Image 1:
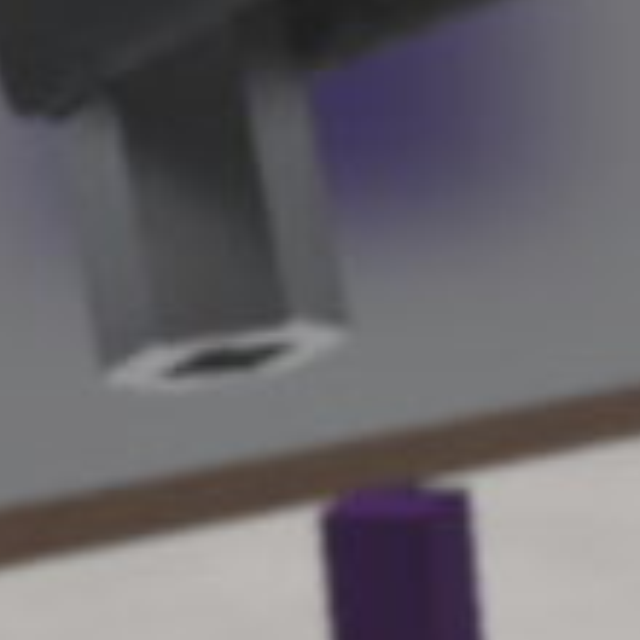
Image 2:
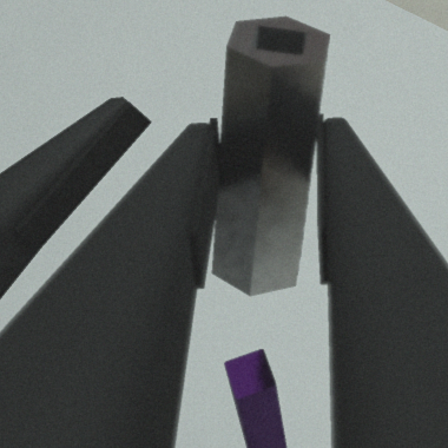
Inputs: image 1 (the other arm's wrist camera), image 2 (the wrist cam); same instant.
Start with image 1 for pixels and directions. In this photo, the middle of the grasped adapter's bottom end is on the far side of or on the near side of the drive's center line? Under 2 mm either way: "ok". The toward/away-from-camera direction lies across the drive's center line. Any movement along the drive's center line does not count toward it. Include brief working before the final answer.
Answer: Image 1: leading end at (228, 360), drive at (394, 500)
Image 2: leading end at (257, 265), drive at (249, 373)
Let g be the gap along the axis, d the offset away from image 1's camera, and s the offset to the right in image 1
s ≈ -8.4 mm
In image 1 it looks 8.9 mm out along the axis: 0.97 g + 0.22 d + 0.01 s = 8.9
In image 2 it looks 4.6 mm across the axis (right is positive): 0.8 d + 0.6 s = 4.6
Solving: g = 6.5 mm, d = 12.0 mm
=> Far side

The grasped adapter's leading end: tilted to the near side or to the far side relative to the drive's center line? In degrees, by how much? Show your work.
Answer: If it were straight, the grasped adapter would be seen about 81° from end-on
It's seen about 101° from end-on
Its top leans 101 - 81 = 20° to the far side, so its leading end points to the near side
=> 20° to the near side

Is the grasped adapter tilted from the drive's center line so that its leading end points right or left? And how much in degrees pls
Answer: 5° right

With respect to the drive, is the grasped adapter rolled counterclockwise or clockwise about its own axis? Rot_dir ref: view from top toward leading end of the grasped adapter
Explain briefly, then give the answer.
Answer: Across its leading end, its midline runs from (129, 367) to (321, 353)
Matched to the drive, that would run from (163, 353) to (287, 367)
So it's rolled about 26° clockwise
=> Clockwise

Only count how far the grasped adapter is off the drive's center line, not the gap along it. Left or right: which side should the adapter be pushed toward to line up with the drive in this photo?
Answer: right
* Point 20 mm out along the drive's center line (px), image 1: (358, 122)
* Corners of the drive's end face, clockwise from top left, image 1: (313, 513), (370, 484), (474, 487), (420, 516)
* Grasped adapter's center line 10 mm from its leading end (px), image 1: (196, 195)
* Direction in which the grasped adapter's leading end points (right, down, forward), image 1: [0.20, 0.96, -0.19]
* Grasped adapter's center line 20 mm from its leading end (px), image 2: (267, 157)
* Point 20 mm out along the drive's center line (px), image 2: (236, 310)
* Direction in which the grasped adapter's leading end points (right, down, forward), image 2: [-0.10, 0.83, 0.55]
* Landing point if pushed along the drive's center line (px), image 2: (260, 286)
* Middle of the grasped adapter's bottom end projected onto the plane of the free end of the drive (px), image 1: (239, 468)

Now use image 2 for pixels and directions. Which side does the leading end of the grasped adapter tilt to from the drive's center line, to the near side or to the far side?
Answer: Near side

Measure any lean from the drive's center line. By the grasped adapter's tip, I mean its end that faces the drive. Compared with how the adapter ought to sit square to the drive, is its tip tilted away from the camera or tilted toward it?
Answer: Toward it
